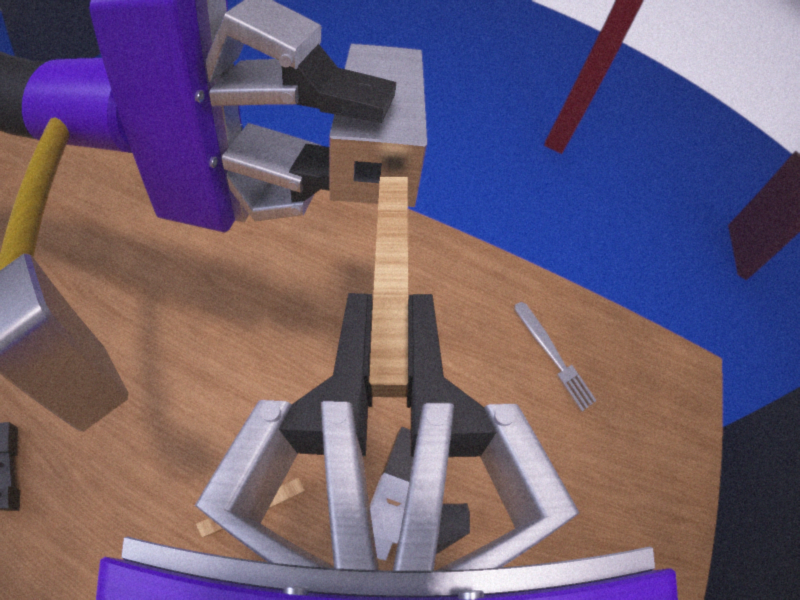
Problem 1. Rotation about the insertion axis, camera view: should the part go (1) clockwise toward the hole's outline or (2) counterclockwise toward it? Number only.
1

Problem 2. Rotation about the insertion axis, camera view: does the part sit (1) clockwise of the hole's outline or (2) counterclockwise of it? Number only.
2

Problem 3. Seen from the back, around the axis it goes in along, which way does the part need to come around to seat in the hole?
Clockwise

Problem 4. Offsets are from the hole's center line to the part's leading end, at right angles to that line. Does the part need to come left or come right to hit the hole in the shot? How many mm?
Left, 9.6 mm

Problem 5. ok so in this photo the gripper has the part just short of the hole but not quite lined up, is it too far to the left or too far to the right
too far to the right

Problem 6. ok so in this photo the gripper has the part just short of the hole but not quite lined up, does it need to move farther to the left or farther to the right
farther to the left
